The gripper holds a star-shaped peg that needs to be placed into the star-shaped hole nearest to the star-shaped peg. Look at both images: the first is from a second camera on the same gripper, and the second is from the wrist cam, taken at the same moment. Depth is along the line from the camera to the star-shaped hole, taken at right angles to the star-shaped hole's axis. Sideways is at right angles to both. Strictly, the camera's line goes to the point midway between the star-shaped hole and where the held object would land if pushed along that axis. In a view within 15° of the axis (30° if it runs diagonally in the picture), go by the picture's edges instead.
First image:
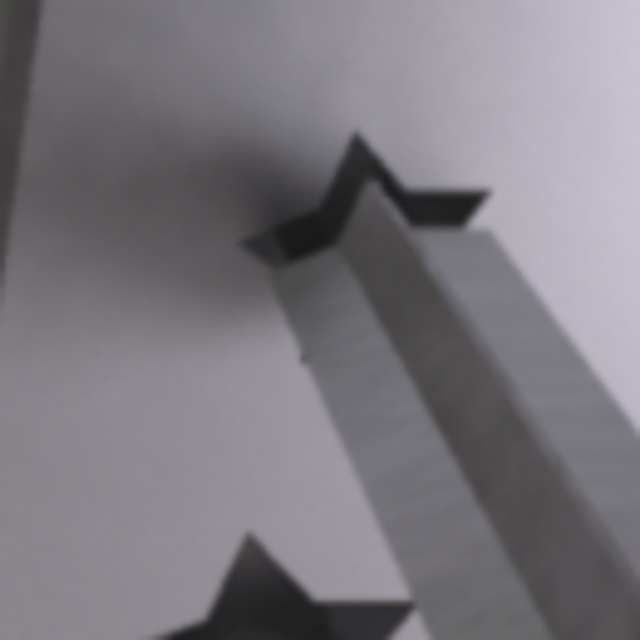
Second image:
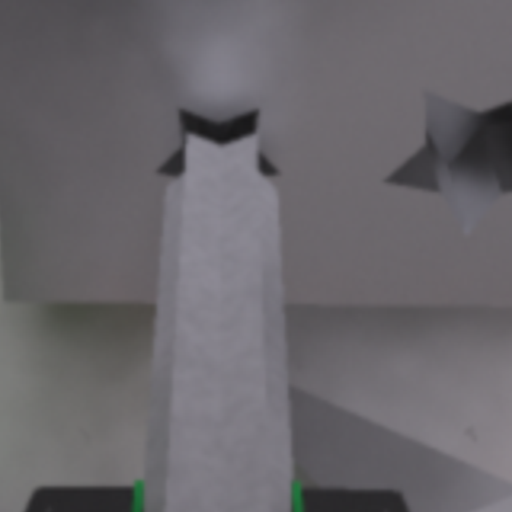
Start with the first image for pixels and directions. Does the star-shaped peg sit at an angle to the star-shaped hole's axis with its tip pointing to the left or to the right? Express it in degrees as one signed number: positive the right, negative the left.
0

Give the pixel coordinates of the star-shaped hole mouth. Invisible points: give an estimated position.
(368, 254)

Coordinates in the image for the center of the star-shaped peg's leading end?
(376, 279)

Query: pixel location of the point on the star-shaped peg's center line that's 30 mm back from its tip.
(544, 573)

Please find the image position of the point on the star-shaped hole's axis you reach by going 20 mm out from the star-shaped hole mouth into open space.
(465, 421)

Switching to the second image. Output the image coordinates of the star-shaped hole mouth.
(218, 155)

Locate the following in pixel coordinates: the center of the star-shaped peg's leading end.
(221, 170)

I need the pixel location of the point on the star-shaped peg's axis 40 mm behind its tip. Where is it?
(218, 473)

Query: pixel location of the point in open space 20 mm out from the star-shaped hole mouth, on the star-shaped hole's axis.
(216, 278)

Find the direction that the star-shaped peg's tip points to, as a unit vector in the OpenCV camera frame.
[0.01, -0.43, 0.90]

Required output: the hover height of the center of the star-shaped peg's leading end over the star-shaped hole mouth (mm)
2.6 mm

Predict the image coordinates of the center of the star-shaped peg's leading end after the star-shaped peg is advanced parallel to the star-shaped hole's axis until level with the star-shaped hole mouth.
(221, 155)

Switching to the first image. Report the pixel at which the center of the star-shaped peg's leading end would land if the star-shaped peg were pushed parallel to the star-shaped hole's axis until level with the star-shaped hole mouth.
(365, 260)
